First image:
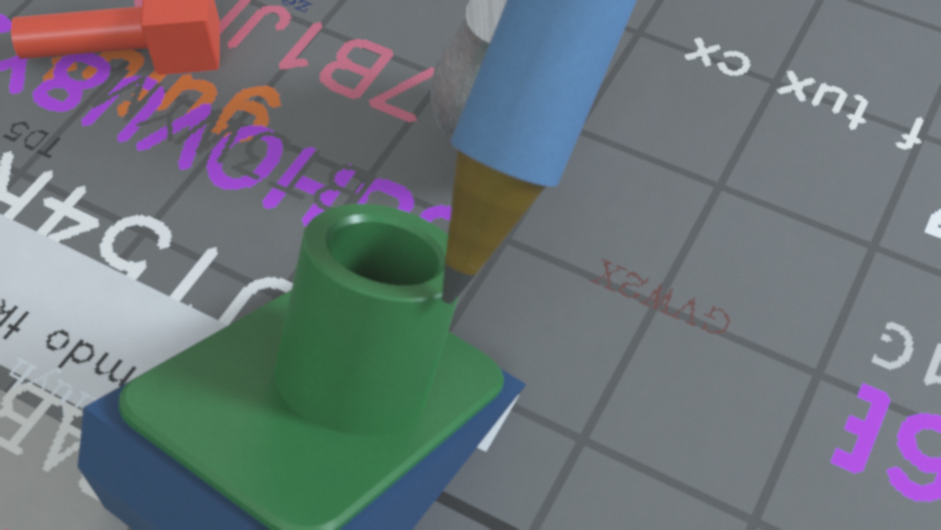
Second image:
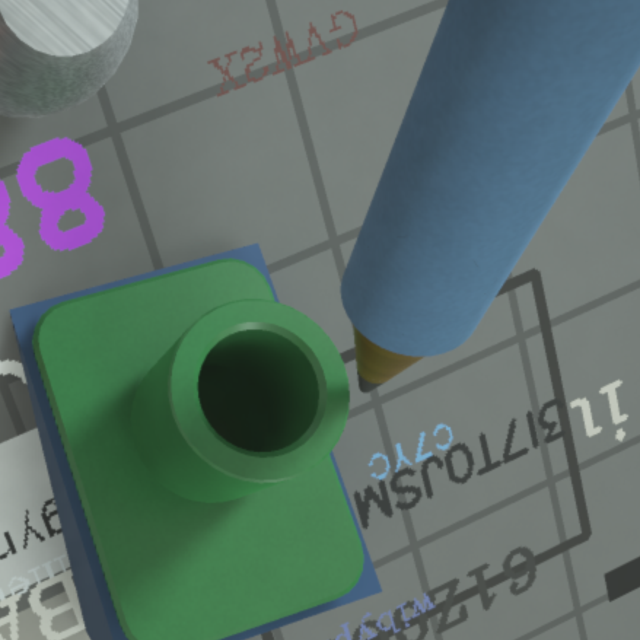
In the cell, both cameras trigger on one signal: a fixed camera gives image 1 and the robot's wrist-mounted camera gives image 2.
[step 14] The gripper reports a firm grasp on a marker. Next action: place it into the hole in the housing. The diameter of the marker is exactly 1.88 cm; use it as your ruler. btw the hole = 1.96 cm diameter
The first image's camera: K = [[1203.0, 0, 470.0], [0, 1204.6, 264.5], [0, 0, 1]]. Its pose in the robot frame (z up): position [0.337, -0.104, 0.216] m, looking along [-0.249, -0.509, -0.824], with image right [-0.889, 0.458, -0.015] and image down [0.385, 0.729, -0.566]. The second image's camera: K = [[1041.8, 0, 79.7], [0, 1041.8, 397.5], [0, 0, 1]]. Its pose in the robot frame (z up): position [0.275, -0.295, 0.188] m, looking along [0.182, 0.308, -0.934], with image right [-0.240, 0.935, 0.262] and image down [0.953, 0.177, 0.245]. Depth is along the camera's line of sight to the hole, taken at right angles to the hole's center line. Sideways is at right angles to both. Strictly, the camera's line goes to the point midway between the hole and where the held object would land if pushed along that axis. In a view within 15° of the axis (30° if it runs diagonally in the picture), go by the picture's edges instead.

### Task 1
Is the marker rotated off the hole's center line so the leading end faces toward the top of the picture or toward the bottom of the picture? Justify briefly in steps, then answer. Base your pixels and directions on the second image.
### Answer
Leading end at [365, 387]
50 mm back along its center line: [470, 177]
If it were straight, that would be at [549, 294]
The difference has a component of 141.9 px toward the top of the picture
At about 8.91 px/mm, that's 141.9 / 8.91 = 15.9 mm
Its rear end leans asin(15.9 / 50) = 19° that way, so its leading end points toward the bottom of the picture
Answer: Down
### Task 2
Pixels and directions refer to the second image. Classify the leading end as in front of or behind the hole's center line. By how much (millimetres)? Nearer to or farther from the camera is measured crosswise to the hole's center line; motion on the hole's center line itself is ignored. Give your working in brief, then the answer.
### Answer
The second image: leading end at [365, 387], hole at [260, 388]
The first image: leading end at [446, 301], hole at [386, 248]
Let g be the gap along the axis, d the offset away from the second image's camera, and s the offset downward in the second image
s ≈ 8.0 mm
In the second image it looks 13.4 mm out along the axis: 0.37 g + 0.93 d - 0.06 s = 13.4
In the first image it looks -6.0 mm out along the axis: 0.84 g - 0.15 d - 0.52 s = -6.0
Solving: g = 0.4 mm, d = 14.7 mm
Answer: Behind, 14.7 mm
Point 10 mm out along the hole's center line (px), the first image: [398, 200]
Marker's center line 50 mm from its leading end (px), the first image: [563, 18]
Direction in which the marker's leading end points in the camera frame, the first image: [-0.37, 0.89, 0.25]
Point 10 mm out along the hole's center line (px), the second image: [281, 374]
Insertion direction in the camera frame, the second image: [-0.14, 0.20, 0.97]
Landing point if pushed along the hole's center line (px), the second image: [363, 388]
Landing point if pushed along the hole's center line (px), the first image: [446, 303]
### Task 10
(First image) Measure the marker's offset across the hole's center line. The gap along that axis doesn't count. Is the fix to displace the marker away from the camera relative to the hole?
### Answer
Yes
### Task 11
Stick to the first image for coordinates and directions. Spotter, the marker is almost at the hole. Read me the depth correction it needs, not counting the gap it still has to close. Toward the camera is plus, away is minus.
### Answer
-11.4 mm
